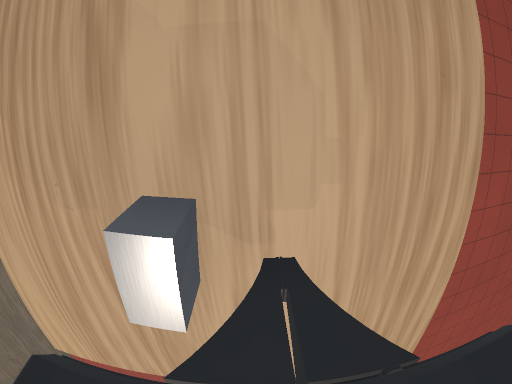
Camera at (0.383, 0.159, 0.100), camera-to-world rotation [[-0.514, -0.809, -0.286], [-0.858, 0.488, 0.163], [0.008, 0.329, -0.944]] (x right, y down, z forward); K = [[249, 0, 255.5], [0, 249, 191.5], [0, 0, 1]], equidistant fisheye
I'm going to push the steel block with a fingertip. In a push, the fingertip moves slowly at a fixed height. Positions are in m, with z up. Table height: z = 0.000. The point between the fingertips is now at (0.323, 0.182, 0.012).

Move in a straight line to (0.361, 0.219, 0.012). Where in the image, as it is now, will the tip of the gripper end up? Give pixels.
(159, 233)

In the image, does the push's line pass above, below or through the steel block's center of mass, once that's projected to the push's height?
Above it

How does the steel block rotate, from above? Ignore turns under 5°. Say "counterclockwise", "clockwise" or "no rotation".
counterclockwise

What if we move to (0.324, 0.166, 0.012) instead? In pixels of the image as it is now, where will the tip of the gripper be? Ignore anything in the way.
(311, 245)

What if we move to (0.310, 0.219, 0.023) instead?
(224, 327)

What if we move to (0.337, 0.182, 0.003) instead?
(261, 228)

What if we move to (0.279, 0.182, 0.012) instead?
(317, 318)

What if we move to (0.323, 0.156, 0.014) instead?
(334, 236)
